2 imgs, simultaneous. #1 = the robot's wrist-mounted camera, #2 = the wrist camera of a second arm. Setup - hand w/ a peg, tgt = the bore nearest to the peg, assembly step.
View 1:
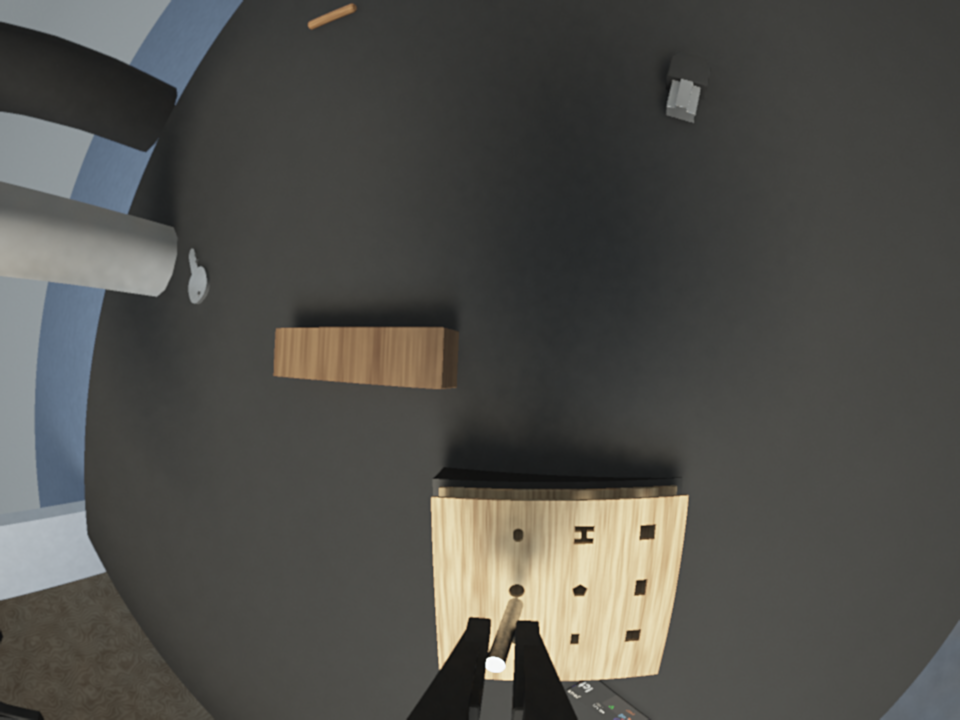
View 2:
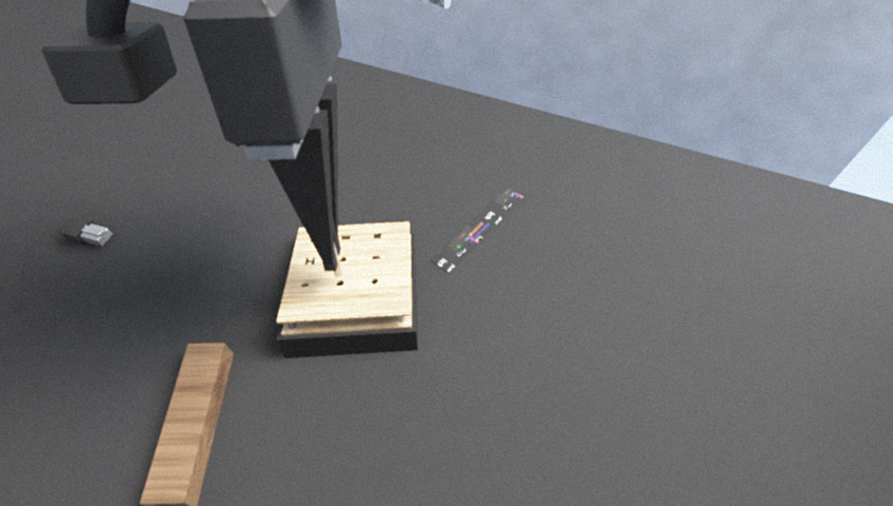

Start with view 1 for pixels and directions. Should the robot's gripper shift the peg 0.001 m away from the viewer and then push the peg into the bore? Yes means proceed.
No. That move goes the wrong way. Tilt the peg's back end 6.7° to the right, pivoting on its tip. Shift the peg 0.001 m toward the viewer. Then guide it straight in.
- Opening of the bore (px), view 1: (516, 590)
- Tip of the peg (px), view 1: (515, 604)
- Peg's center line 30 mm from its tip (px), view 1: (496, 659)
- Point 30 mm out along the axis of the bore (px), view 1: (511, 642)
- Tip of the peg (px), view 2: (338, 274)
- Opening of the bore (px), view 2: (339, 283)
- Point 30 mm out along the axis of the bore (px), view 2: (331, 247)
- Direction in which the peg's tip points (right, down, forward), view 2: [0.02, 0.65, 0.76]
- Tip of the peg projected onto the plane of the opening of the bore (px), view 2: (340, 282)
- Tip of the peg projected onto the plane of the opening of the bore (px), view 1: (516, 592)
